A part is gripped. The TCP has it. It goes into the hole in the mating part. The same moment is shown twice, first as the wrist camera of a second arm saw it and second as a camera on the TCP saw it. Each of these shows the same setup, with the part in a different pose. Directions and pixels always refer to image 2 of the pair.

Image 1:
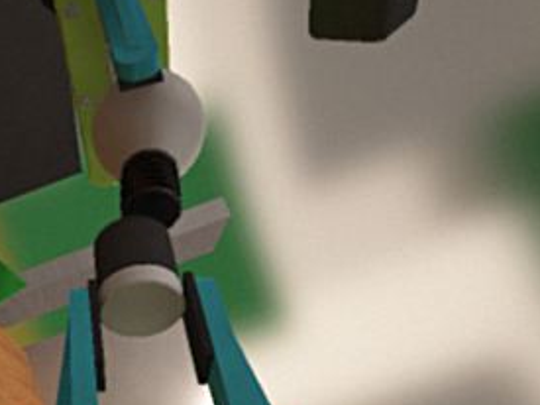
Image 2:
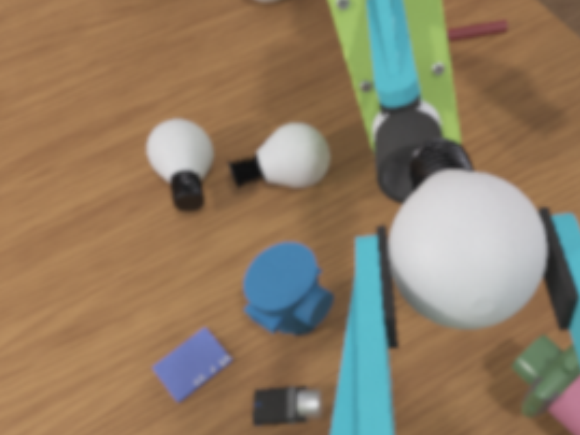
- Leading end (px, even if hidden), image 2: [438, 164]
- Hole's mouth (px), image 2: [413, 176]
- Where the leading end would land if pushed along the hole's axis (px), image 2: [436, 155]
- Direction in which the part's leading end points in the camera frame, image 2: [-0.10, -0.70, 0.71]

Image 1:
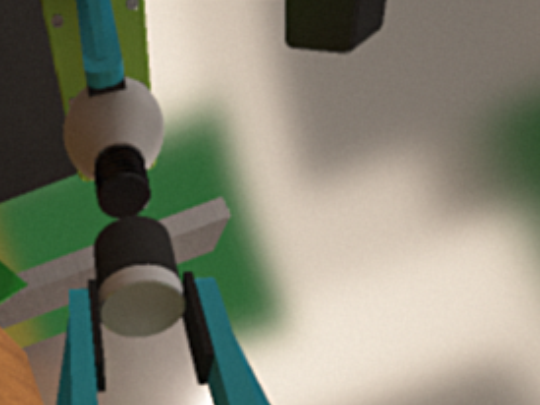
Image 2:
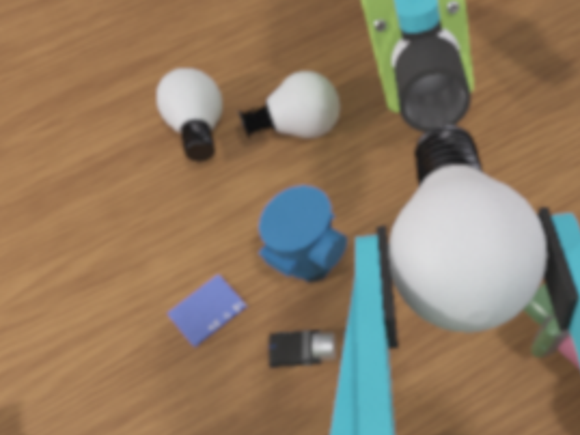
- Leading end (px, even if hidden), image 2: [444, 149]
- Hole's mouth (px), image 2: [434, 102]
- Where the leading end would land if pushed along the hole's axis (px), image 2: [434, 102]
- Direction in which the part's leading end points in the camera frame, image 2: [-0.07, -0.80, 0.60]
